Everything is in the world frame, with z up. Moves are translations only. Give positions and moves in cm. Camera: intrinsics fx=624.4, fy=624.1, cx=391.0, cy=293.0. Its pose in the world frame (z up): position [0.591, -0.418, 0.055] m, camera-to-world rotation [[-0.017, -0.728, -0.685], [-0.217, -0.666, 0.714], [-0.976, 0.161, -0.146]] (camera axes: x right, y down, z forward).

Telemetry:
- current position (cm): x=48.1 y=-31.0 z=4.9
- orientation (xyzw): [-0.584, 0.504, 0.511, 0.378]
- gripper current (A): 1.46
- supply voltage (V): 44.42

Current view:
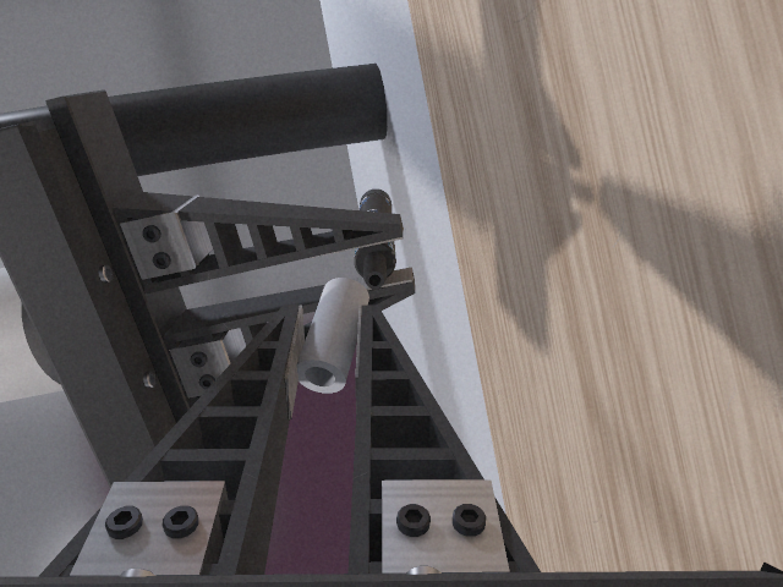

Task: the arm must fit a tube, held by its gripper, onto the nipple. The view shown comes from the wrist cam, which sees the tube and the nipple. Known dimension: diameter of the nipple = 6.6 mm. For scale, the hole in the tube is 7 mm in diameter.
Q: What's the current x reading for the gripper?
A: 48.1
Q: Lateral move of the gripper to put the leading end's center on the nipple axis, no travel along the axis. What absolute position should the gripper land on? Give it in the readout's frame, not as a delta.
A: x=48.1 y=-31.1 z=4.2
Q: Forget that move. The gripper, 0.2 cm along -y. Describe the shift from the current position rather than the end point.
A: x=0.0 y=-0.2 z=0.0
